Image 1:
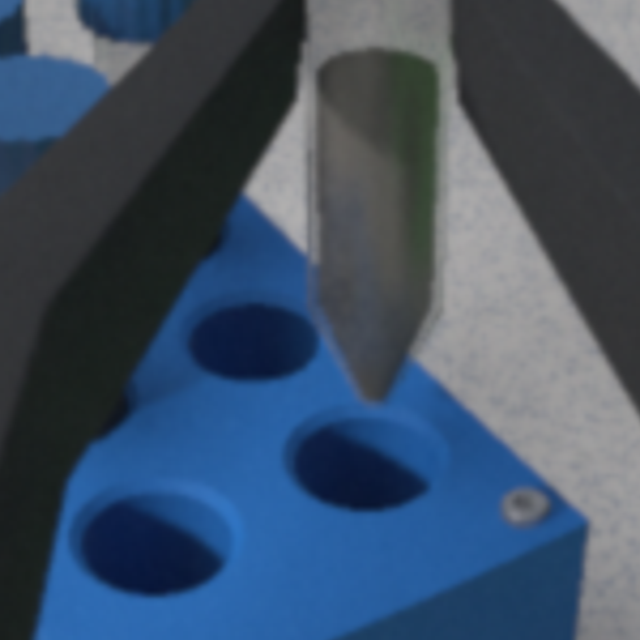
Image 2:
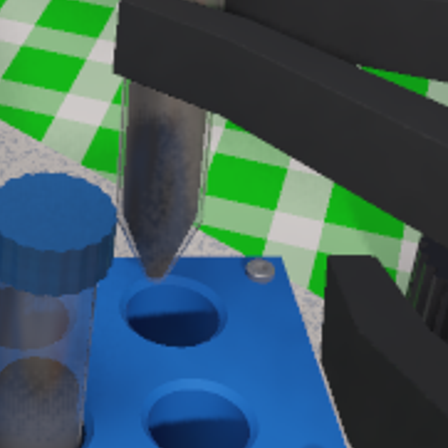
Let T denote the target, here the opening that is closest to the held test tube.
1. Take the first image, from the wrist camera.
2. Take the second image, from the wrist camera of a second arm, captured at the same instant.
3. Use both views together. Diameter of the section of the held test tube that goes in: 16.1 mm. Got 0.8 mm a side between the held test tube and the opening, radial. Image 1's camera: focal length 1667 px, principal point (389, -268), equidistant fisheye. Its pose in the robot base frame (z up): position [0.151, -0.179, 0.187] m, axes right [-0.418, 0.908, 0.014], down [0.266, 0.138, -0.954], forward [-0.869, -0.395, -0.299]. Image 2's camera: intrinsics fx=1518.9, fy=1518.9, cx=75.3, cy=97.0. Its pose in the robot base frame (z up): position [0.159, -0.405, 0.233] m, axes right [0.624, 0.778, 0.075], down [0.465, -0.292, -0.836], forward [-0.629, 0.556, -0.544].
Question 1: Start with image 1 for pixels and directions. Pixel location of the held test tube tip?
(374, 398)

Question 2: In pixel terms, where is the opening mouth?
(366, 455)

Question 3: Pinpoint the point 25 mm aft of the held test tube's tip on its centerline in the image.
(376, 228)

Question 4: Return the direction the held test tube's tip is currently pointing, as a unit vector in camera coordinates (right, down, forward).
[-0.01, 0.97, 0.25]

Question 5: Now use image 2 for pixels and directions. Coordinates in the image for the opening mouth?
(173, 310)

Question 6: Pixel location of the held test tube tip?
(154, 276)

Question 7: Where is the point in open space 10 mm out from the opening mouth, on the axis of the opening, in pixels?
(179, 268)

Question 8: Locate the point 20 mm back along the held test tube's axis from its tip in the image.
(161, 189)

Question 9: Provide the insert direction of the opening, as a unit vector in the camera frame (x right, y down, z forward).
[-0.08, 0.84, 0.54]

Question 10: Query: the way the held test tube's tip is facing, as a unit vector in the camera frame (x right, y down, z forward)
[-0.03, 0.85, 0.53]

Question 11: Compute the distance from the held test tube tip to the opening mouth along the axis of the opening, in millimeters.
5.3

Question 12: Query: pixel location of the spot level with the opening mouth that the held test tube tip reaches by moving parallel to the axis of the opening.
(151, 298)

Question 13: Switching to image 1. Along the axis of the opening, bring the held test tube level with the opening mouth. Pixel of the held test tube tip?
(374, 429)

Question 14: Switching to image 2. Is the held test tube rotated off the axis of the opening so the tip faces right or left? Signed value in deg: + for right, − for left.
3

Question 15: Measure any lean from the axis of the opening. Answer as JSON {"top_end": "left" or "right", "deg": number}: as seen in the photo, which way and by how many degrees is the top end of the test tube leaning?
{"top_end": "left", "deg": 3}

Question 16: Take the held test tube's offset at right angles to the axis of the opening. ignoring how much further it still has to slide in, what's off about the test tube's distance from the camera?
it's too far

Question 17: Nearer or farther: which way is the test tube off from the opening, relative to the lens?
Farther

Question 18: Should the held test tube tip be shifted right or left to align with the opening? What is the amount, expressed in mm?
4.3 mm right

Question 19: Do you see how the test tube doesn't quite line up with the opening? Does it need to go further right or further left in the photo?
It needs to go further right.

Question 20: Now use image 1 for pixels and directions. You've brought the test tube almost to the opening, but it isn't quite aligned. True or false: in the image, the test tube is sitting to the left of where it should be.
False

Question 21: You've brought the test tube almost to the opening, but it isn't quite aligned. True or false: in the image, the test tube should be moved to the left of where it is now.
True
